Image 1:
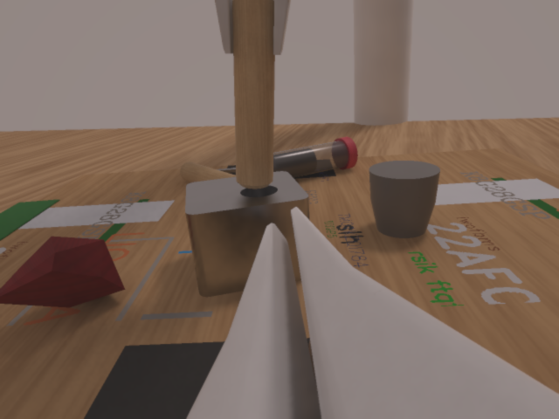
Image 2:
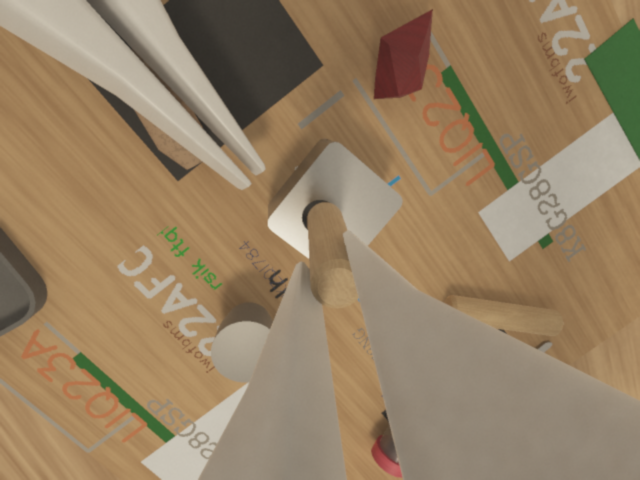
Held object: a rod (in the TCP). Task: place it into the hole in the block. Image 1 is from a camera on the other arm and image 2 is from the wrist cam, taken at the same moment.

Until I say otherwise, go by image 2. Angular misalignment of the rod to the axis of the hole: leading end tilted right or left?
right

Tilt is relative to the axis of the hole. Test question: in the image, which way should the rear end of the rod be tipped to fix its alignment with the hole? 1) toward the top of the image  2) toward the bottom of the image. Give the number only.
1

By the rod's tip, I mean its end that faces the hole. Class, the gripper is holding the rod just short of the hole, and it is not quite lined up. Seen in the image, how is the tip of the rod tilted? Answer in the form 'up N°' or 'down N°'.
up 3°

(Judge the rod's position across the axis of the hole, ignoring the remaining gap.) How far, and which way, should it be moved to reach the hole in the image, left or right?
2 mm left

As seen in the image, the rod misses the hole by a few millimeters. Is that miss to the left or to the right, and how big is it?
To the right, 2 mm

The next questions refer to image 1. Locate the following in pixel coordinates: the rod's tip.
(254, 184)

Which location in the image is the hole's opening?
(259, 191)

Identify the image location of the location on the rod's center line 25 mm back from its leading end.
(254, 127)

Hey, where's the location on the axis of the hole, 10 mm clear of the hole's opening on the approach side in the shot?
(256, 169)

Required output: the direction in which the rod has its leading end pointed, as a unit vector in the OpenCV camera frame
[-0.02, 0.93, 0.37]

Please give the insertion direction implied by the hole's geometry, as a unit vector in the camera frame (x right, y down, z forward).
[0.07, 0.93, 0.36]

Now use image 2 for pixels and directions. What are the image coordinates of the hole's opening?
(319, 217)

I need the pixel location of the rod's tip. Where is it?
(324, 218)

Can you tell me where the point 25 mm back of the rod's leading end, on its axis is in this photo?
(328, 235)

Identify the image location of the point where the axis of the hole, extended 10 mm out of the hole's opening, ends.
(322, 222)

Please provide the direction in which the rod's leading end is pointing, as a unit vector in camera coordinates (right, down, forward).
[-0.04, -0.32, 0.95]

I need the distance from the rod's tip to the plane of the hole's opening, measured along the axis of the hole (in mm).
3

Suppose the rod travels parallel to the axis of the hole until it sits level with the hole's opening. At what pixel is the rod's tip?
(324, 217)

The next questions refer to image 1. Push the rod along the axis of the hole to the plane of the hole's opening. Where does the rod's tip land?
(255, 190)

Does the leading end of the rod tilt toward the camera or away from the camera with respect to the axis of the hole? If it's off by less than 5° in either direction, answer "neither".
neither

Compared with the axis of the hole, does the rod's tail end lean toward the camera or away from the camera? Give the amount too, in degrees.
1° toward

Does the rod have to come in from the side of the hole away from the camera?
Yes

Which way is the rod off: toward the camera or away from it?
Away from the camera, 1 mm.
